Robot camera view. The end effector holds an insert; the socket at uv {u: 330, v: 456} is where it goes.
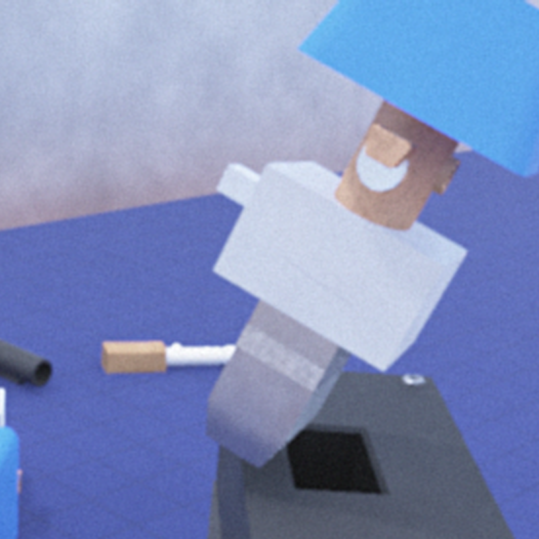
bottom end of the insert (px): [247, 439]
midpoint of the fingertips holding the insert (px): [462, 49]
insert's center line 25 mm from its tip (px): [310, 324]
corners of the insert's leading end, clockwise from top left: [205, 435], [236, 413], [286, 443], [259, 468]
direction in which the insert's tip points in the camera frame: [-0.44, 0.79, 0.43]
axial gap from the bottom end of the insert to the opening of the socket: 4.8 mm

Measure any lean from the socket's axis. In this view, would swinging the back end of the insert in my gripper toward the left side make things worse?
No

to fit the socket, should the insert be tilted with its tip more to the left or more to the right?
right

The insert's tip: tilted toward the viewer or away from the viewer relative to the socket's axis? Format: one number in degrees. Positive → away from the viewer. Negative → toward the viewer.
-5

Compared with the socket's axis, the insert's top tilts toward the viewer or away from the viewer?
away

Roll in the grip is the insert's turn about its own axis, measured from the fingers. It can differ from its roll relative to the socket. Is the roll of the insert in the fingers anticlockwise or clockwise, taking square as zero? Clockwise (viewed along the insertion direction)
clockwise

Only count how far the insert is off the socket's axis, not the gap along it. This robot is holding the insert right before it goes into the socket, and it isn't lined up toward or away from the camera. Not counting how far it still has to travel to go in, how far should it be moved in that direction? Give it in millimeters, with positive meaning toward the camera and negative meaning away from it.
-7.9 mm

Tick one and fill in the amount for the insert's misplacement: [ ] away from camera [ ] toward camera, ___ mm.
Toward camera, 7.9 mm

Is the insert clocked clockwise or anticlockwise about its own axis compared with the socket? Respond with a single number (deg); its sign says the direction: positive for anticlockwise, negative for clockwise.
-22

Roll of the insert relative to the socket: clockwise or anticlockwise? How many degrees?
22 degrees clockwise

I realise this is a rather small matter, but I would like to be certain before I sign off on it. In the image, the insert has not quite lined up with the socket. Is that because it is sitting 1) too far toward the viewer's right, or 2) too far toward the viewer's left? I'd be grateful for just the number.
2
